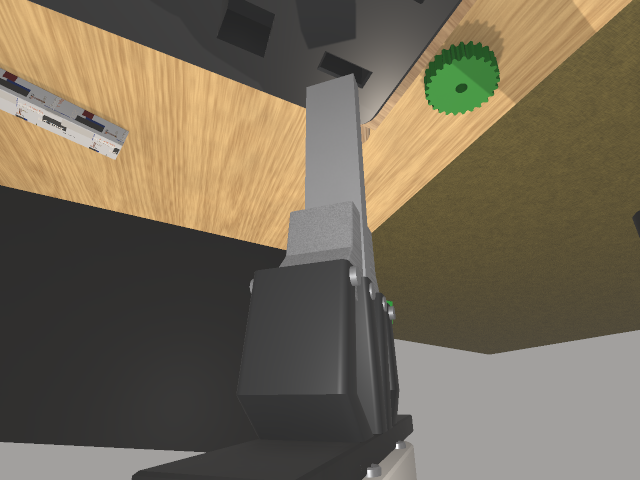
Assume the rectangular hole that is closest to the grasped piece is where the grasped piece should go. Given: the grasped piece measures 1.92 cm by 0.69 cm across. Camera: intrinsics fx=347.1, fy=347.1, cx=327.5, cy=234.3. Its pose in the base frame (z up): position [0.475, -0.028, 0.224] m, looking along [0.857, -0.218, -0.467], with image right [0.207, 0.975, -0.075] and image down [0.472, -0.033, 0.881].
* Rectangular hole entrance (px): (344, 70)
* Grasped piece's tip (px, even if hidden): (332, 86)
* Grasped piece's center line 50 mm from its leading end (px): (335, 196)
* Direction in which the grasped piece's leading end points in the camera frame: [-0.02, -0.92, 0.40]
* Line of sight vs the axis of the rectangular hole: 37 deg
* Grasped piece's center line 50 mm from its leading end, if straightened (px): (321, 190)
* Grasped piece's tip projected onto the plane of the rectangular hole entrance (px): (334, 66)
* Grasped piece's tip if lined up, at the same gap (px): (343, 90)

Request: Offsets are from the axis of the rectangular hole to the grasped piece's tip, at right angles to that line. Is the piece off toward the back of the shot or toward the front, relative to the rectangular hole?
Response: Toward the front

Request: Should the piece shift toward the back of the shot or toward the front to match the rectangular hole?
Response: Toward the back

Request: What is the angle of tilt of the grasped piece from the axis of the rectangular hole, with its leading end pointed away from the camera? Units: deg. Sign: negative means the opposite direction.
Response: -4

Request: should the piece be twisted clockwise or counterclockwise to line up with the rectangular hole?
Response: clockwise

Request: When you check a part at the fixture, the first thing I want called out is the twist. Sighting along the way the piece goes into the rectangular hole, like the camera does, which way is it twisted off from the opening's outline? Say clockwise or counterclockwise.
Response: counterclockwise

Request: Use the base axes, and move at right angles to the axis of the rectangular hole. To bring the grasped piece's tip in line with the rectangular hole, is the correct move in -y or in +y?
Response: +y

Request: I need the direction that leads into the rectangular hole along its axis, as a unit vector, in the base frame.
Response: [0.00, 0.00, -1.00]

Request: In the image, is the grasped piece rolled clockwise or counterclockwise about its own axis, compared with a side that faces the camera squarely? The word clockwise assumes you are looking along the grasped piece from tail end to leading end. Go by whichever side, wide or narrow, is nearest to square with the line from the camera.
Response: Counterclockwise

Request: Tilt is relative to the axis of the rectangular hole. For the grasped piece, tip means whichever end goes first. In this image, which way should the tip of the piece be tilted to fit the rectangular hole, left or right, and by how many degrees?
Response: Right, 5 degrees

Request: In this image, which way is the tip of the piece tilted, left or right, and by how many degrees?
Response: Left, 5 degrees

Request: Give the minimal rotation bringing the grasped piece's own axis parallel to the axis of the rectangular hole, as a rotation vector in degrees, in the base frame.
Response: [4, -5, 0]

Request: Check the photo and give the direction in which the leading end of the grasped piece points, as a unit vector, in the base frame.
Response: [-0.09, -0.07, -0.99]

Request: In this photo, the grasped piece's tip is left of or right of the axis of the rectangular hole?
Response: Left

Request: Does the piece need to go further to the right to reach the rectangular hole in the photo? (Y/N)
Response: Y
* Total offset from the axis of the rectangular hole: 5 mm
